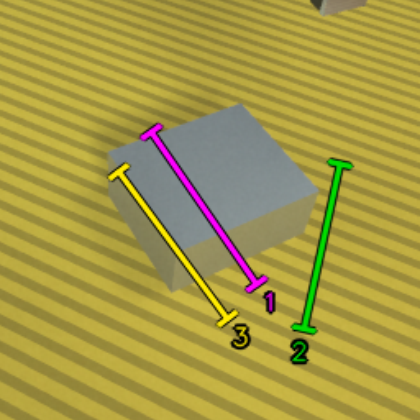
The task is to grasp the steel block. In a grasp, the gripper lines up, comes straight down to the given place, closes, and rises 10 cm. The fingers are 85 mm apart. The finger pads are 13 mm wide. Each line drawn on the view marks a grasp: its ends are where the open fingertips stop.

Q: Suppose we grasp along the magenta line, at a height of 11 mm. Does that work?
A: Yes.
